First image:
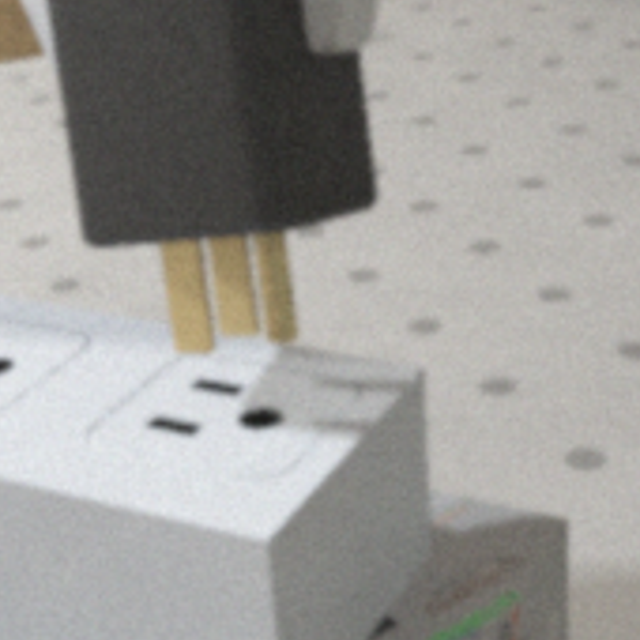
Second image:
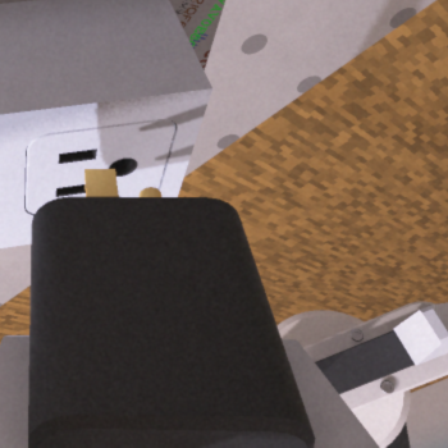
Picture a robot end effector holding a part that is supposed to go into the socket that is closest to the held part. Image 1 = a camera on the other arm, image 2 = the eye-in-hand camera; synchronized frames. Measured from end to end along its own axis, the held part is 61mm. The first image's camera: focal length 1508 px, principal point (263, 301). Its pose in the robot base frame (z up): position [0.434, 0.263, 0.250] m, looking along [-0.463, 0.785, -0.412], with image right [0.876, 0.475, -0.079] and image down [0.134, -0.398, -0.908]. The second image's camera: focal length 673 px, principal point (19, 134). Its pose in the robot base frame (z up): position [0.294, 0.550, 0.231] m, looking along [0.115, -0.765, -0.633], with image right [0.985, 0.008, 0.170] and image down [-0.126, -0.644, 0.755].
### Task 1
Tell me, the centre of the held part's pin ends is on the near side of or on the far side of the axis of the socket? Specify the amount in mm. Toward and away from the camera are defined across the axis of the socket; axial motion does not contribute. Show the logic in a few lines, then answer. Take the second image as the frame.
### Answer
The second image: leading end at (121, 193), socket at (97, 170)
The first image: leading end at (248, 343), socket at (226, 411)
Let g be the gap along the axis, d the offset away from the second image's camera, and s the offset to the right in the second image
s ≈ 3.5 mm
In the second image it looks 6.1 mm out along the axis: 0.82 g + 0.57 d - 0.01 s = 6.1
In the first image it looks 9.6 mm out along the axis: 0.88 g - 0.46 d - 0.13 s = 9.6
Solving: g = 9.7 mm, d = -3.2 mm
So: Near side, 3.2 mm

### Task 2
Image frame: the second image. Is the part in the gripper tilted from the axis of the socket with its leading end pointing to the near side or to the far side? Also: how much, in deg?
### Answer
Far side, 16 degrees

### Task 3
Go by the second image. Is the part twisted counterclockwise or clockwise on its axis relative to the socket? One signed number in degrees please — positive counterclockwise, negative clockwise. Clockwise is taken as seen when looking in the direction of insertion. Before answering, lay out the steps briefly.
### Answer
Across its leading end, its midline runs from (83, 193) to (160, 194)
Matched to the socket, that would run from (83, 193) to (160, 194)
So it's rolled about 0°
So: 0

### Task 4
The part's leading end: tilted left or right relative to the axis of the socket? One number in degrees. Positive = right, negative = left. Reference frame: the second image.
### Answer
+7

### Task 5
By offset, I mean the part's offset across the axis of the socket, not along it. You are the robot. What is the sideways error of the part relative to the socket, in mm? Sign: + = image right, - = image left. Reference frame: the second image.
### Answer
+3.5 mm

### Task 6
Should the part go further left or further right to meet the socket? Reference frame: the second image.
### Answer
left
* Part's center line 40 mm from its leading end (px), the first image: (210, 68)
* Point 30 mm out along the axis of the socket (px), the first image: (206, 222)
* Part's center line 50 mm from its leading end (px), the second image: (153, 411)
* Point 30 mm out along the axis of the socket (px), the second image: (134, 290)
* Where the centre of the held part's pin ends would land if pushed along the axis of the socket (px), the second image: (110, 158)
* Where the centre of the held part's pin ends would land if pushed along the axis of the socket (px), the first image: (254, 401)

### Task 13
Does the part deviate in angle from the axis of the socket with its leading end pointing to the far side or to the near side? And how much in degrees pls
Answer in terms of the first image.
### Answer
Near side, 17 degrees

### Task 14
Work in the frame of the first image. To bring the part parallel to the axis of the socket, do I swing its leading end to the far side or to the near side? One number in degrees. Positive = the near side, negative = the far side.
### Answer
-17

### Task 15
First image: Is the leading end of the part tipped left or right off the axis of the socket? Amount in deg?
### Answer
Right, 2 degrees

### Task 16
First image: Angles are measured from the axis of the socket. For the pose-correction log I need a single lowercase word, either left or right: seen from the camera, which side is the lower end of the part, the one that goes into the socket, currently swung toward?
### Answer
right

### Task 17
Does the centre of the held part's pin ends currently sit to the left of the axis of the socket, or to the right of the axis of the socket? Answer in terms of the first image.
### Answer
Right

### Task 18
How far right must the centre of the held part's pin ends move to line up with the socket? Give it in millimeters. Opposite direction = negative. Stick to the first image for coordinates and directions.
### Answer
-4.3
